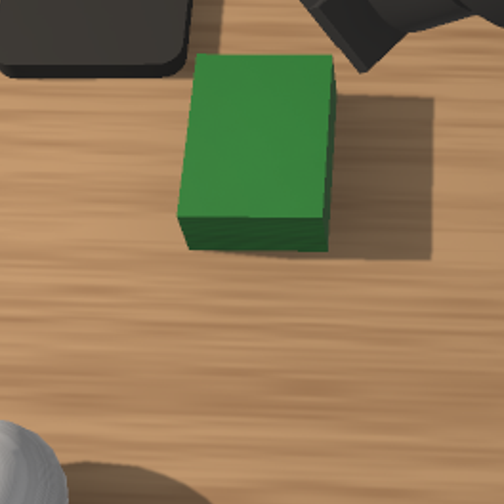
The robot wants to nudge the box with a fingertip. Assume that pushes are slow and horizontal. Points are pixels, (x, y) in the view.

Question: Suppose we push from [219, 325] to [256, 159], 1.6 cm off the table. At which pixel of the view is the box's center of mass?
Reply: [261, 151]

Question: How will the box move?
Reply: It slides along with almost no turn.
